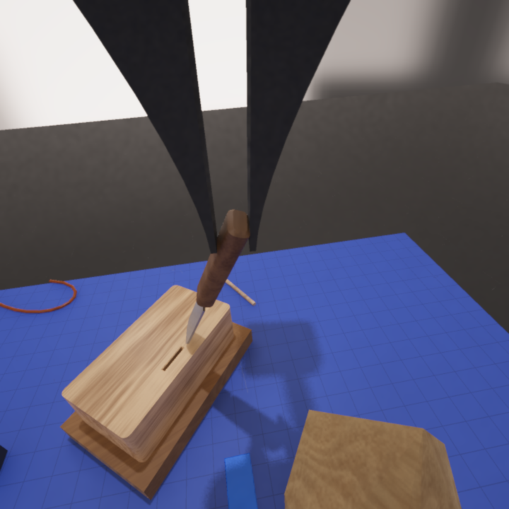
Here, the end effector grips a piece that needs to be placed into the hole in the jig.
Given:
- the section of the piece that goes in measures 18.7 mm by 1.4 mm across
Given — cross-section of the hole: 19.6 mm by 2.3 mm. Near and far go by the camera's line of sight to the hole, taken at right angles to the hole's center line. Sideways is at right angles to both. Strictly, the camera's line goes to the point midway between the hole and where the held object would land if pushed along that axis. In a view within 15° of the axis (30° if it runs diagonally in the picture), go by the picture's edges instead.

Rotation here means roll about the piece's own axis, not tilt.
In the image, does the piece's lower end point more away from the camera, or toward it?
Away
